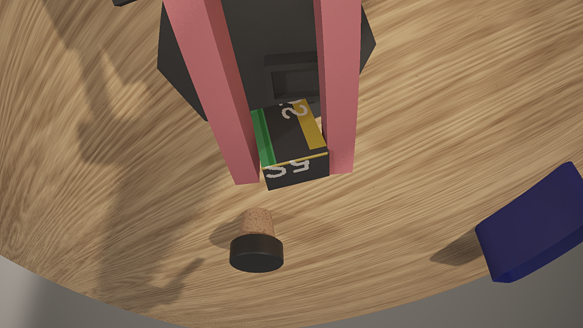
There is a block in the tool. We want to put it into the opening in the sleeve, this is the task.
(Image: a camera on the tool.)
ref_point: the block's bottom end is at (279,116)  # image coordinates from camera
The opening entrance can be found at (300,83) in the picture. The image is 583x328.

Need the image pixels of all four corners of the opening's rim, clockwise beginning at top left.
(270,71), (328,67), (328,95), (274,99)
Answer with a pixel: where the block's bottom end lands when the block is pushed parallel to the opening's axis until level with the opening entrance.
(279,94)
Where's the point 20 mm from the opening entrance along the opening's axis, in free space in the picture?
(304,110)
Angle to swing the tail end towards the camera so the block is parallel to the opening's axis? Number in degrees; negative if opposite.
0
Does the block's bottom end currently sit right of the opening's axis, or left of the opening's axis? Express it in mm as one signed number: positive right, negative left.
-10.2
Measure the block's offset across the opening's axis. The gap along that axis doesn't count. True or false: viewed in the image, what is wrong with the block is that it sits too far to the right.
False
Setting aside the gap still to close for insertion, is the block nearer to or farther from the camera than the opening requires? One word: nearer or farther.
farther
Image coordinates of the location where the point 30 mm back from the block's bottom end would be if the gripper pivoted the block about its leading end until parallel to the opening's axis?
(282,170)
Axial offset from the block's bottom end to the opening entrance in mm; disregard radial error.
16.1 mm
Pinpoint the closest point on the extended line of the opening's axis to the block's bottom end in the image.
(303,104)
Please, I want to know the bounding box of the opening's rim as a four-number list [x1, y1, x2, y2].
[270, 67, 328, 99]
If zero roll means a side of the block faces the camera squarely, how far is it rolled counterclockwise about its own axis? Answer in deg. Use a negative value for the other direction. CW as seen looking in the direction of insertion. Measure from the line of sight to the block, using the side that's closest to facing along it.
-6
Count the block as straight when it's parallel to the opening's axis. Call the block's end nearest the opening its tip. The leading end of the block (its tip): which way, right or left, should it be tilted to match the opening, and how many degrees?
Right, 10°
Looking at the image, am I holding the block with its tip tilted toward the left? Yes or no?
Yes
